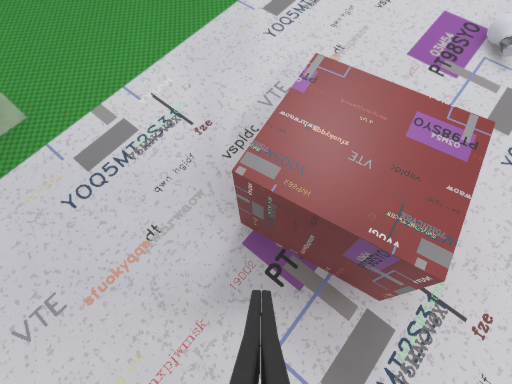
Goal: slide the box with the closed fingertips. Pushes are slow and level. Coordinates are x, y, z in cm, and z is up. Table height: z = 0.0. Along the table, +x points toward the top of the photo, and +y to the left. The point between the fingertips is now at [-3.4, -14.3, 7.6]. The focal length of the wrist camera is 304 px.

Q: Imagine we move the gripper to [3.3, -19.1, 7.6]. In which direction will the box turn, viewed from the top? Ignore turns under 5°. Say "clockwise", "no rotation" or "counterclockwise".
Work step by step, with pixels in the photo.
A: The push goes from [261, 309] to [348, 176].
In the photo, it goes mostly up.
The center of mass is at [348, 180]. Projected to the push's height, it's at [364, 151].
The push's line passes through the center of mass.
Pushing up, through the center of mass, slides it with almost no turn.
Answer: no rotation
